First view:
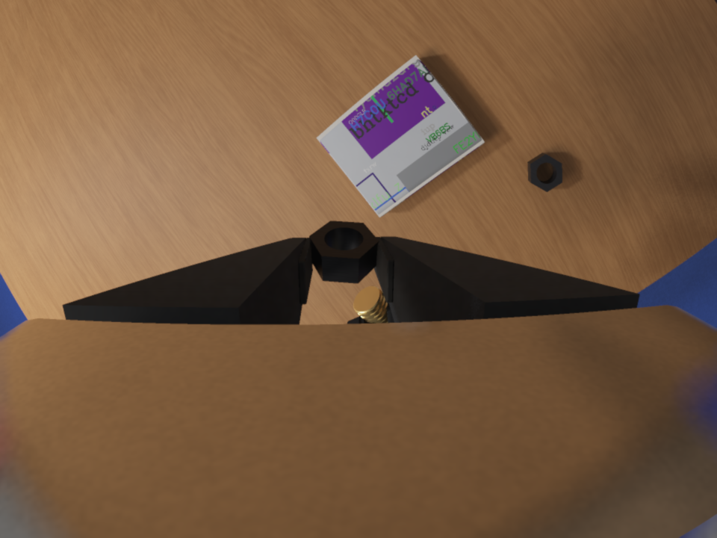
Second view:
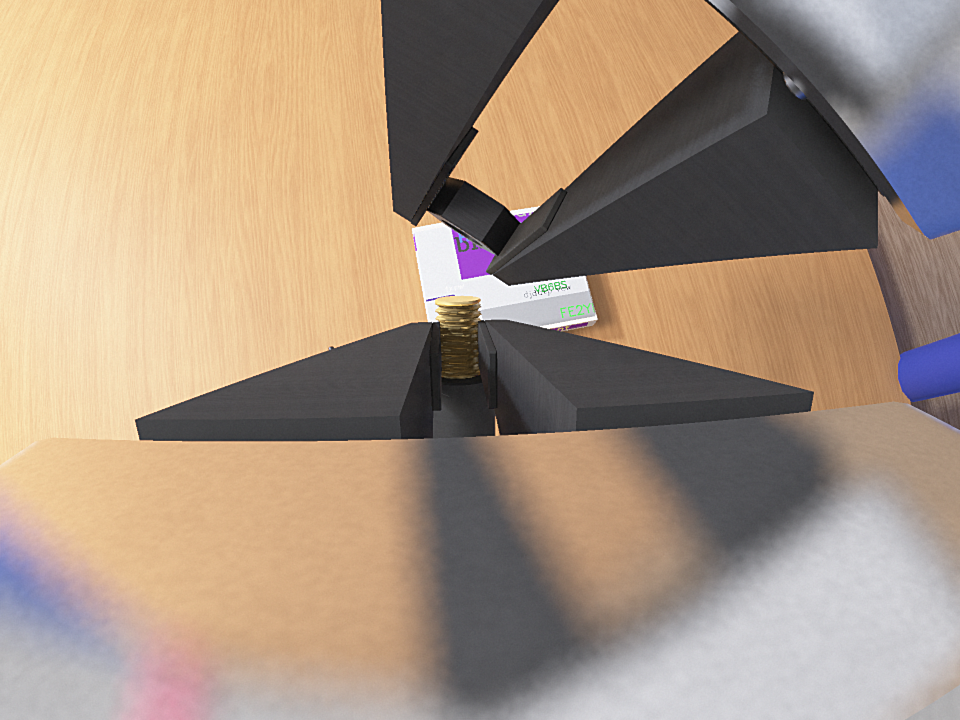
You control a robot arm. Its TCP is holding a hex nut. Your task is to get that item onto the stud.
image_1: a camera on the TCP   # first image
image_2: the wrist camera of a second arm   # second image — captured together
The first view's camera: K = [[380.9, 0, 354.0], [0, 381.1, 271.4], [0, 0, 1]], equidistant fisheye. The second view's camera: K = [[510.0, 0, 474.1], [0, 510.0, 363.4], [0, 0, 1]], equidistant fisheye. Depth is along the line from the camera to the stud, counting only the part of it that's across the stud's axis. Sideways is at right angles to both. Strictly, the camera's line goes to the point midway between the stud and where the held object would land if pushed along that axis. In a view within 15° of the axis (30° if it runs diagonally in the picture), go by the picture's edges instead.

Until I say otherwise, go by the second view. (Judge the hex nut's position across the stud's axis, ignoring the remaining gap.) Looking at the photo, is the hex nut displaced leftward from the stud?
No

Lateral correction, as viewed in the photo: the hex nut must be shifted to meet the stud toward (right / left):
Left

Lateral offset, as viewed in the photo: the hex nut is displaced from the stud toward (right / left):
Right

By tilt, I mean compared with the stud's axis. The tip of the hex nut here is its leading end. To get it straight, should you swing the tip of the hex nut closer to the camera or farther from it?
farther

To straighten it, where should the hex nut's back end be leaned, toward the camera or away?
It should be leaned toward the camera.

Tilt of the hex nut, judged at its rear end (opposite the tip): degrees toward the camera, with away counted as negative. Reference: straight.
-5°

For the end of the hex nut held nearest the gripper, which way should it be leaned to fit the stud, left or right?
left

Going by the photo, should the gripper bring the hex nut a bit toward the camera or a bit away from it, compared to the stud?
A bit toward the camera, 4.0 mm.

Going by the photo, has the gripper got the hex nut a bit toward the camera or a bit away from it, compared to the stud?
A bit away from the camera, 4.0 mm.
